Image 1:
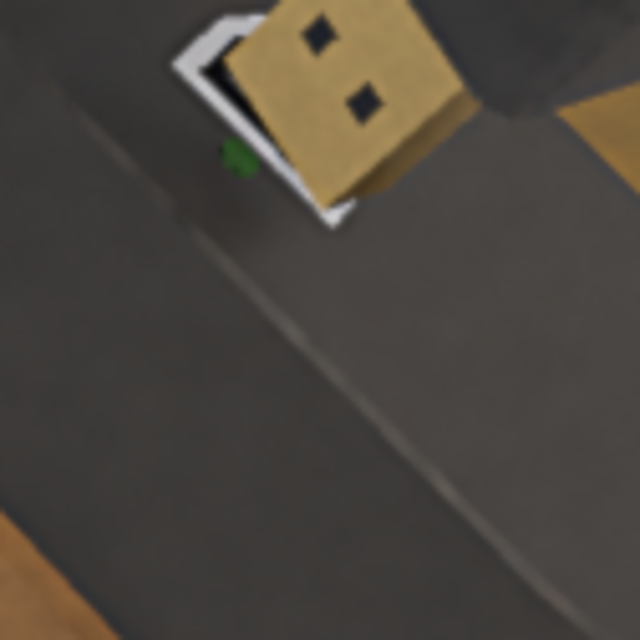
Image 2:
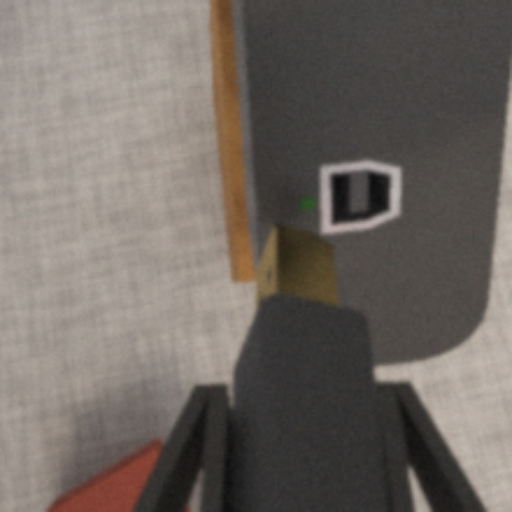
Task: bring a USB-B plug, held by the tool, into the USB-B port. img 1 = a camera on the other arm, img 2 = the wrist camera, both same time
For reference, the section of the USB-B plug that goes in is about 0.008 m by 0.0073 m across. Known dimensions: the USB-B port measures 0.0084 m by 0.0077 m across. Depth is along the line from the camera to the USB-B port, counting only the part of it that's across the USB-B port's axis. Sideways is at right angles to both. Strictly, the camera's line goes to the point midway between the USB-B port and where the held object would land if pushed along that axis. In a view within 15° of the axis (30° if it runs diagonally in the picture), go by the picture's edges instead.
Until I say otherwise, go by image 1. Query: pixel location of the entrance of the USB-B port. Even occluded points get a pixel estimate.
x=290, y=105
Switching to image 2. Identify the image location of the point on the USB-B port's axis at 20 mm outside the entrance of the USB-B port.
x=406, y=331
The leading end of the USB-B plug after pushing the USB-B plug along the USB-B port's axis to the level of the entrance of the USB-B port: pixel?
x=287, y=213
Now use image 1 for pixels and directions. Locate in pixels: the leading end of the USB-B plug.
x=323, y=120
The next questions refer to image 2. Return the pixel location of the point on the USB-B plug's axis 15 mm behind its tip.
x=299, y=368
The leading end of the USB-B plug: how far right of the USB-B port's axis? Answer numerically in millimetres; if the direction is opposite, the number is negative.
-9.3
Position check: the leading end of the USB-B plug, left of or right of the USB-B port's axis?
Left
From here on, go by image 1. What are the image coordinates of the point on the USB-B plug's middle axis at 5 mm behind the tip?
x=387, y=61
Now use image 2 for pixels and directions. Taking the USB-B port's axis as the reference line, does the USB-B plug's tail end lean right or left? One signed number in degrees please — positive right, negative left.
-7
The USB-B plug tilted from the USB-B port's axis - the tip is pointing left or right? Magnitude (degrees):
7 degrees right
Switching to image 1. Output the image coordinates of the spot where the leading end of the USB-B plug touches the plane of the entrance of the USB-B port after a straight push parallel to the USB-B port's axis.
x=235, y=203
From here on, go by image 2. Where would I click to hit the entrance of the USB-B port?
x=360, y=196
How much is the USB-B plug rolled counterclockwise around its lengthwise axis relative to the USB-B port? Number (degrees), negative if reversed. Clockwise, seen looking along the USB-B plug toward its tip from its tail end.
-19
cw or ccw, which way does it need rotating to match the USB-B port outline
ccw
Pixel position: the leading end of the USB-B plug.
x=295, y=253
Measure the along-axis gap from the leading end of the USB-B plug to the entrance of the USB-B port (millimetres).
6.6
